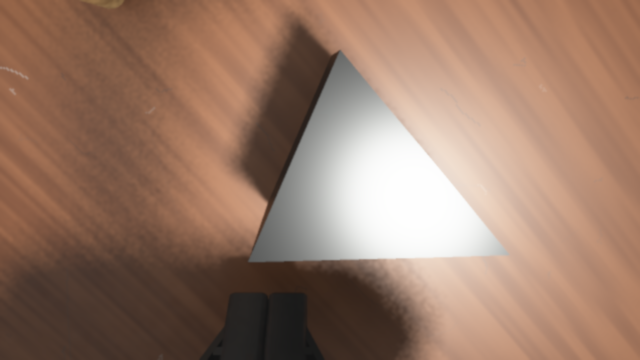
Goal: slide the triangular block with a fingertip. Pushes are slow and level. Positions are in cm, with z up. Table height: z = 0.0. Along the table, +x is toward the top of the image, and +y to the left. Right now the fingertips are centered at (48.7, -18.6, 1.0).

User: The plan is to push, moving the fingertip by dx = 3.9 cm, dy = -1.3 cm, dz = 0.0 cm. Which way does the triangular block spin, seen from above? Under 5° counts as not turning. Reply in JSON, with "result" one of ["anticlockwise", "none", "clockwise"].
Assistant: {"result": "clockwise"}
